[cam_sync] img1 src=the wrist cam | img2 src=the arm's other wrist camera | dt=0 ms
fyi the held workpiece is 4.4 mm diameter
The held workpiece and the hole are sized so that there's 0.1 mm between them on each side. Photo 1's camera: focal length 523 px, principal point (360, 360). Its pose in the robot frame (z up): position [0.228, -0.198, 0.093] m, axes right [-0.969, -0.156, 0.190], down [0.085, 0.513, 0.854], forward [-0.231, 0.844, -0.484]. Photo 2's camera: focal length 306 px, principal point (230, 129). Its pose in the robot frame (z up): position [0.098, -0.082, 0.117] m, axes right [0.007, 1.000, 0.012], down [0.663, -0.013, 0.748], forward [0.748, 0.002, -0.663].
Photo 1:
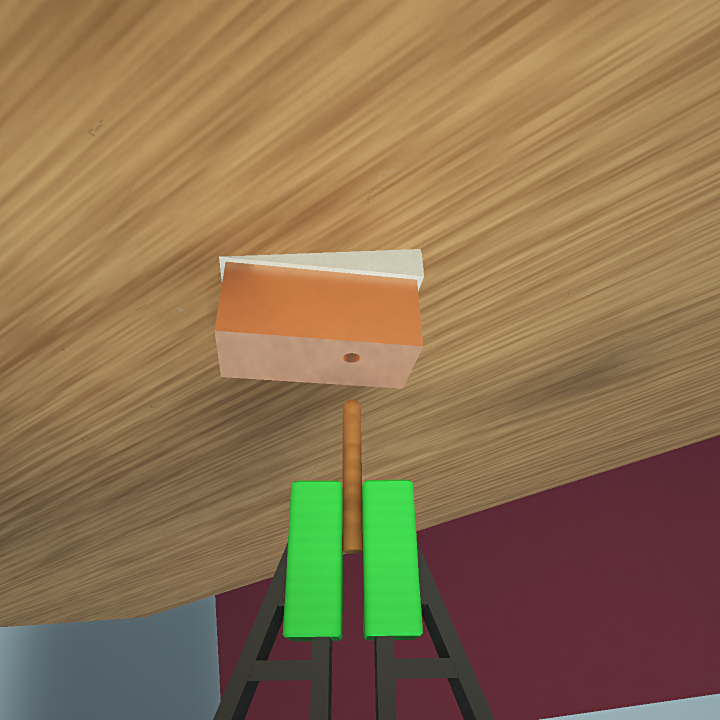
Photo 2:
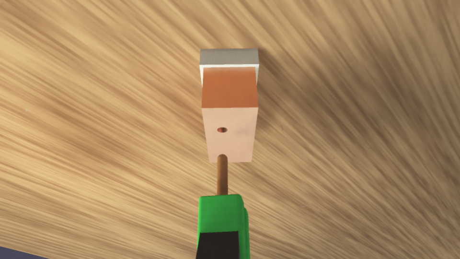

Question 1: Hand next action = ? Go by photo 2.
It's lined up and straight, so guide it straight in.
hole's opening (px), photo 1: (351, 357)
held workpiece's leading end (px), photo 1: (351, 400)
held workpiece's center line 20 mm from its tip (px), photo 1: (352, 480)
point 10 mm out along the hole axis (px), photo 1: (351, 392)
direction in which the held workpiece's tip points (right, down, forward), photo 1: [-0.01, -0.86, 0.52]
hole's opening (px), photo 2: (222, 130)
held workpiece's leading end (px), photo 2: (222, 154)
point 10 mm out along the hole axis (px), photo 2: (222, 150)
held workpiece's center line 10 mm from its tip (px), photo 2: (222, 176)
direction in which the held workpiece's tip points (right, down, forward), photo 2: [-0.01, -0.86, 0.52]
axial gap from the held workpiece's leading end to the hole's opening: 12 mm
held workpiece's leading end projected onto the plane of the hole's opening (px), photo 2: (222, 130)
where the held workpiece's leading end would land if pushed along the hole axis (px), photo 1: (351, 357)
